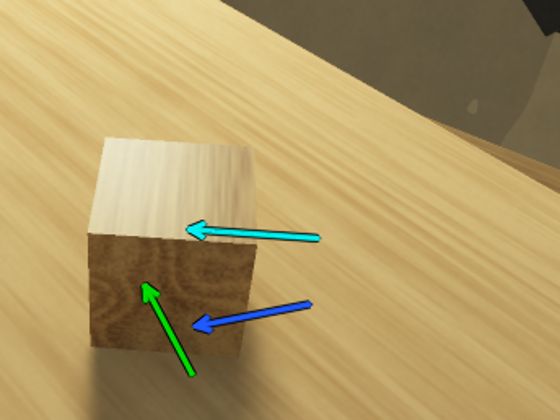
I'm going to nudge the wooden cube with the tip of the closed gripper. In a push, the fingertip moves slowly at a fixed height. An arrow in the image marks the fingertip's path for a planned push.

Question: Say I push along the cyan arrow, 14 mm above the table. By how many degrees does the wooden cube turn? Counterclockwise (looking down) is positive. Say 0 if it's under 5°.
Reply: 31

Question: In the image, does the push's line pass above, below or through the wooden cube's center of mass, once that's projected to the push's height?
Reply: Above it

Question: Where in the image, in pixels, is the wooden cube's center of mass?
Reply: (172, 247)

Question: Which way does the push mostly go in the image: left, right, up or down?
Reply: left
